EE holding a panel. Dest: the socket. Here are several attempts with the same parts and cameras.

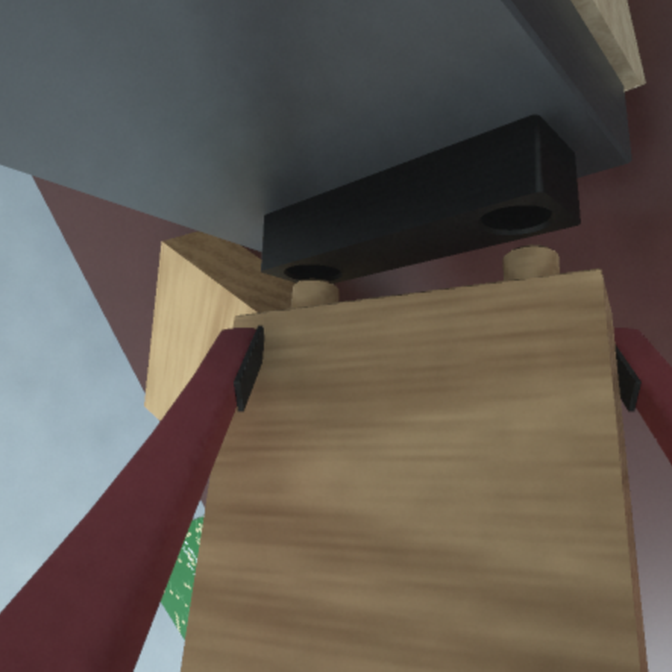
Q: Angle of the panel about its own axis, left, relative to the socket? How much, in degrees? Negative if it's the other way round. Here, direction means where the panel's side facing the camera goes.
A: -14
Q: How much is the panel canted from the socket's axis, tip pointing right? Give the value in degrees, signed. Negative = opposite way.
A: 2
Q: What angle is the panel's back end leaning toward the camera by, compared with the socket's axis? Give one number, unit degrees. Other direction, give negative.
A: 7
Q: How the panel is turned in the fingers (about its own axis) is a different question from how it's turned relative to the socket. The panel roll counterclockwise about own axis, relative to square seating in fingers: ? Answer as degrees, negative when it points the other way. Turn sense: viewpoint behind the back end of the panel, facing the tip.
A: 24
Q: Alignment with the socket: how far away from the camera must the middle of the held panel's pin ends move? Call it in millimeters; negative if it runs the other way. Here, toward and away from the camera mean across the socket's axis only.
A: -8.4
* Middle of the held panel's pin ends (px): (414, 272)
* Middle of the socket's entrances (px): (401, 250)
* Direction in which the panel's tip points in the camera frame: [0.04, -0.93, 0.36]

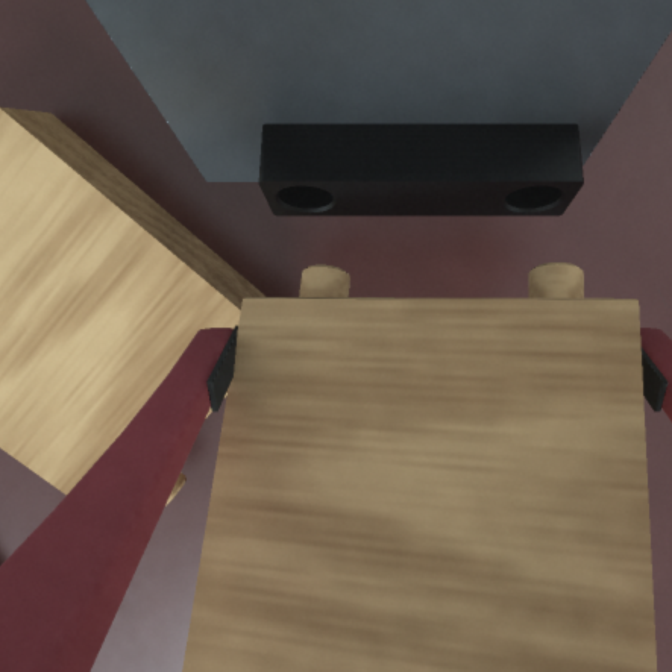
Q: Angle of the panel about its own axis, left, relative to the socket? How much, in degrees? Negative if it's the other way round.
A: 13
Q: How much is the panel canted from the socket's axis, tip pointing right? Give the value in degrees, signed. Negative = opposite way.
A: 4
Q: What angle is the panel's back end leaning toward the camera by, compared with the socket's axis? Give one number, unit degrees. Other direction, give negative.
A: 2
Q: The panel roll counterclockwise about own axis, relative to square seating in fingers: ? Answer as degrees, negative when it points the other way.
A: 13
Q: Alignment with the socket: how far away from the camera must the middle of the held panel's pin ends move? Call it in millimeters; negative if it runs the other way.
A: -2.0
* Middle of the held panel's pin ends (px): (435, 271)
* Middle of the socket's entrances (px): (419, 199)
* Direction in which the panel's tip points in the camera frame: [0.08, -0.95, 0.29]

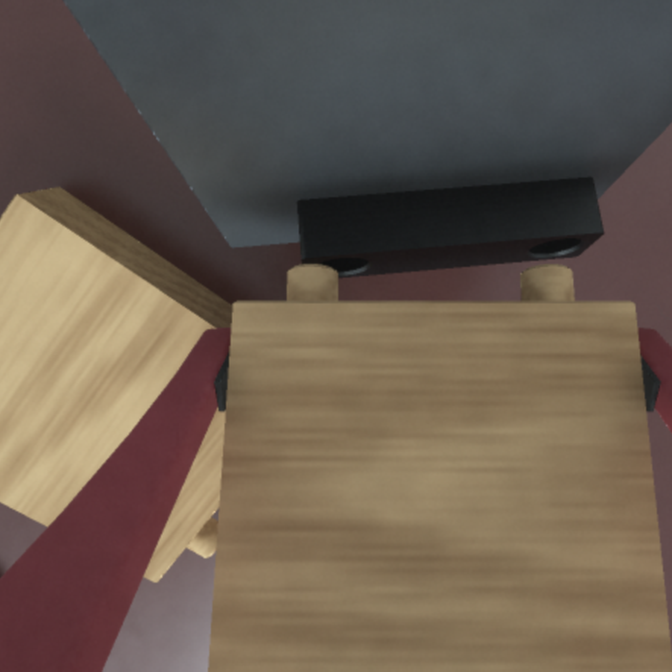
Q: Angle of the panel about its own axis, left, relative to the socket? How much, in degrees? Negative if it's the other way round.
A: 3
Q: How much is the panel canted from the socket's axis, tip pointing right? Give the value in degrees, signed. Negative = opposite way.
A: 6
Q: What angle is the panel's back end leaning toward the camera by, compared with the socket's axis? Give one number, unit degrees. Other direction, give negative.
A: 1
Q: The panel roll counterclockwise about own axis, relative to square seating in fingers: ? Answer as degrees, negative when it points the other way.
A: 0
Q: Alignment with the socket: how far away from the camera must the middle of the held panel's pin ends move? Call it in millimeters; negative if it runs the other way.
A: 6.9
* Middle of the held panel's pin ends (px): (429, 270)
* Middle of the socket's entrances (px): (450, 257)
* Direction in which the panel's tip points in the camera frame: [0.00, -0.97, 0.24]

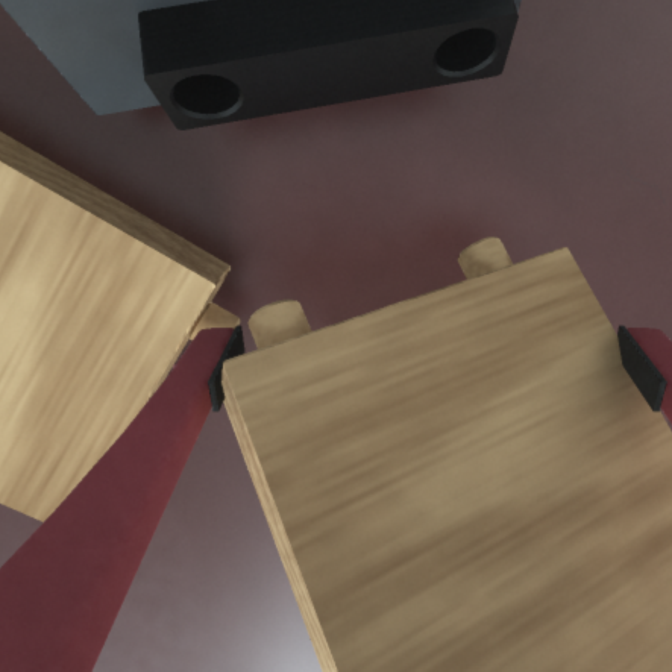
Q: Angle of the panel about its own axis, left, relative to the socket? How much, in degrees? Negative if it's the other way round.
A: -18
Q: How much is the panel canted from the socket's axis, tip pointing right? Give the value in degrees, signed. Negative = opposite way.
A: -13
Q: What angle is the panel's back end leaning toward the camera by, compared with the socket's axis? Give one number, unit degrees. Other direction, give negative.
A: 0
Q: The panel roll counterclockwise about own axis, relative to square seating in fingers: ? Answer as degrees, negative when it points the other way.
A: -18
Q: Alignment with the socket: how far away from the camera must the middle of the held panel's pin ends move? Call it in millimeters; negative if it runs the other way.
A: -17.8
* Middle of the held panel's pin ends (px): (383, 276)
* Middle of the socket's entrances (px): (338, 75)
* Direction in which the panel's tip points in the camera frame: [-0.41, -0.88, 0.24]

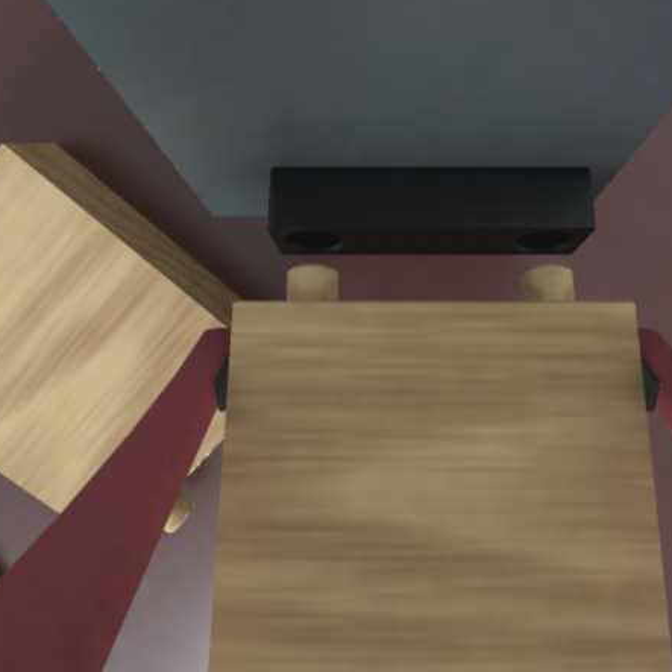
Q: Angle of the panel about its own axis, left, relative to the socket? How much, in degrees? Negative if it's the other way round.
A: 0
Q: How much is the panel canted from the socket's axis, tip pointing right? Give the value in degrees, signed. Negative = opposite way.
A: 0
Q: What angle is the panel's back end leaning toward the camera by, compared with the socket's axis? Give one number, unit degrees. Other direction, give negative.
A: 0
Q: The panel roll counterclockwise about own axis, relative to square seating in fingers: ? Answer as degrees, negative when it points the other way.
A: 0
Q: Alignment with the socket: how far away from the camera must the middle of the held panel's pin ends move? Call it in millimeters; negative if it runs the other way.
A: 0.0
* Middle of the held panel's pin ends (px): (429, 270)
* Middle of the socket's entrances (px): (429, 242)
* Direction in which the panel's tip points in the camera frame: [0.00, -0.97, 0.24]

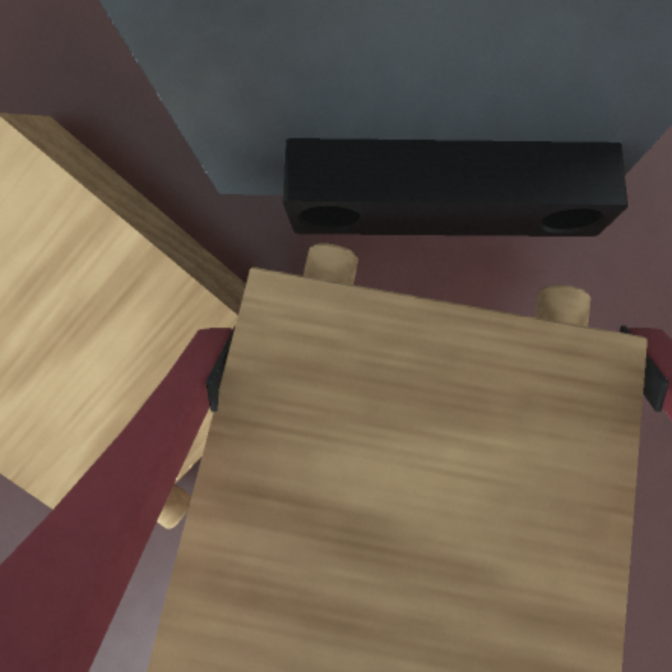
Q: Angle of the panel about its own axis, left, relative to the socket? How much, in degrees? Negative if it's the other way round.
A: 1
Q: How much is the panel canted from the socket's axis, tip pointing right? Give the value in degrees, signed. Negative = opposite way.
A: 10
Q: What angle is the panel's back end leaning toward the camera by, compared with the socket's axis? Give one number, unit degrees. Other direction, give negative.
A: 1
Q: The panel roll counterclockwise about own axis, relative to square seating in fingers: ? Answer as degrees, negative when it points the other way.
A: 0
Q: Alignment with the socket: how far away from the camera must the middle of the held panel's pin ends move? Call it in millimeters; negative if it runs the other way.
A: -5.2
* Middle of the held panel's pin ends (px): (448, 271)
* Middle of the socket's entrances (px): (451, 220)
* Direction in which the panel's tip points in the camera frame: [0.18, -0.95, 0.24]

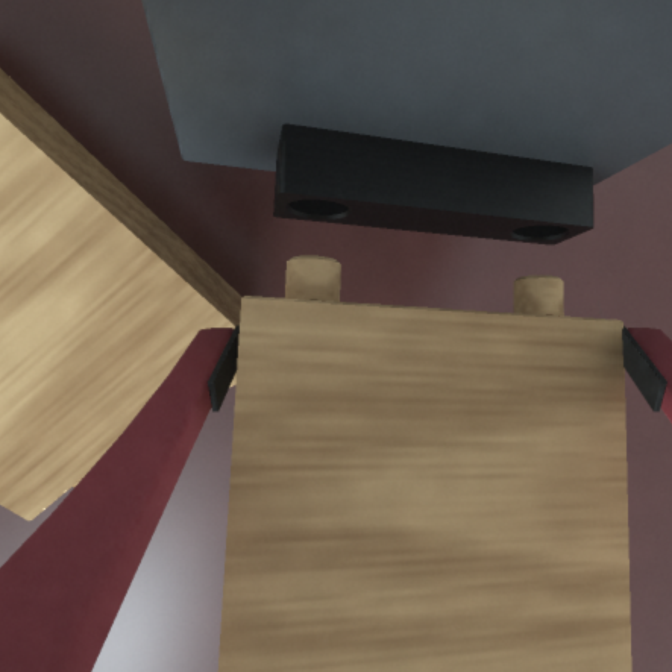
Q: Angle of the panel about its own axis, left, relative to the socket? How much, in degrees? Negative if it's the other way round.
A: 0
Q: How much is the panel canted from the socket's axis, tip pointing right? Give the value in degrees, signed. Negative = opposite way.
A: 0
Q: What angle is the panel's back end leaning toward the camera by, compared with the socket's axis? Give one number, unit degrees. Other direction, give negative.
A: 0
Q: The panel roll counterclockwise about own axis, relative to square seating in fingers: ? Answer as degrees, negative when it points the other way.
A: -15
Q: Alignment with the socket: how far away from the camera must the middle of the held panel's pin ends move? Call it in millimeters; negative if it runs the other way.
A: -0.1
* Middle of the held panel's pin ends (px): (432, 270)
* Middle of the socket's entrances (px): (435, 222)
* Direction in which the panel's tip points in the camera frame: [0.03, -0.99, 0.13]

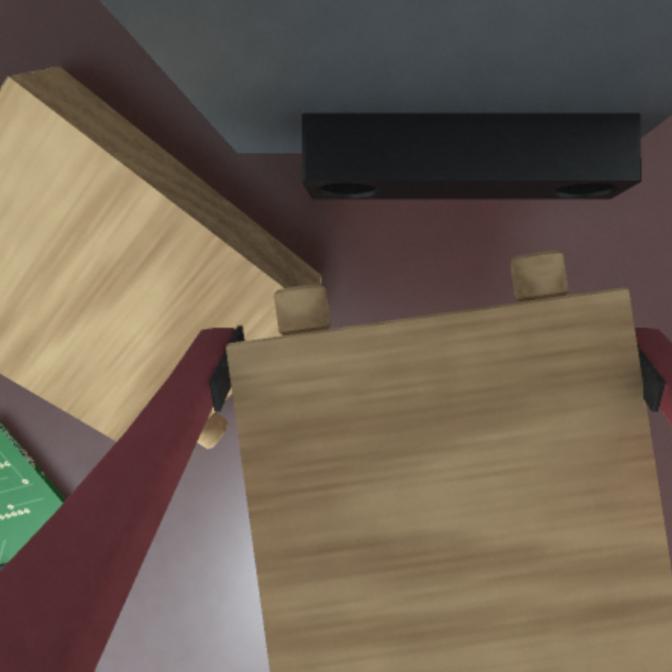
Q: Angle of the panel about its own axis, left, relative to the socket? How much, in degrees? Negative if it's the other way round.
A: 0
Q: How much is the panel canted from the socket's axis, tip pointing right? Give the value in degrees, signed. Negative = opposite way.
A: -8
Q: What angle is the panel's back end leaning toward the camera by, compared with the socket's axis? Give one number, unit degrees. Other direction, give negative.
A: -1
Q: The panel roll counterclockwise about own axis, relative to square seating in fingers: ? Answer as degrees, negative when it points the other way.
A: 0
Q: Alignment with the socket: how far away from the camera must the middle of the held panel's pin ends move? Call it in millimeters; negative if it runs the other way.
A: 1.0
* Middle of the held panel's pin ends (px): (417, 271)
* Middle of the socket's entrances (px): (466, 190)
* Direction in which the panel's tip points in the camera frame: [-0.14, -0.99, 0.02]
